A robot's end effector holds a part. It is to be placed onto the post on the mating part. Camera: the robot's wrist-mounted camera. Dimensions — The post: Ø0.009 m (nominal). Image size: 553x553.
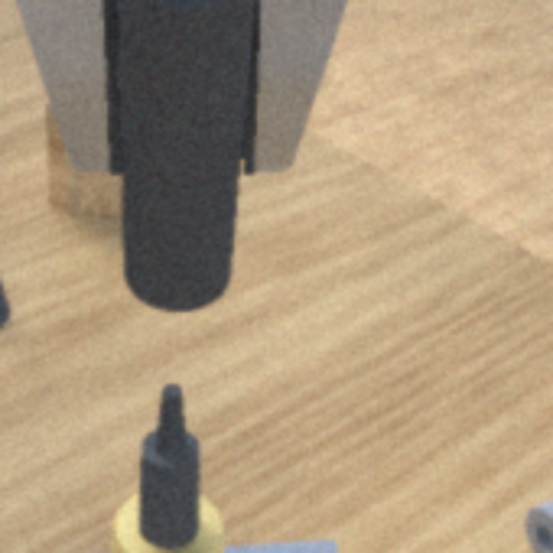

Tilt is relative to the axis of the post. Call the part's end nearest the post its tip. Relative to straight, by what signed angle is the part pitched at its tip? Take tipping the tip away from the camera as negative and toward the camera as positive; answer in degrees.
-15°
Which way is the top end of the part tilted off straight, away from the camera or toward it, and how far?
Toward the camera, 15 degrees
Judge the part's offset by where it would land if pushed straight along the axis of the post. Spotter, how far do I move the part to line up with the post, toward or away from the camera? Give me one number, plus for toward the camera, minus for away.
-10.3 mm
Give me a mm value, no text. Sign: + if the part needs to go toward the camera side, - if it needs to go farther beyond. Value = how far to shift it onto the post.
-10.3
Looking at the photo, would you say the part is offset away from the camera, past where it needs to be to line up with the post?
No
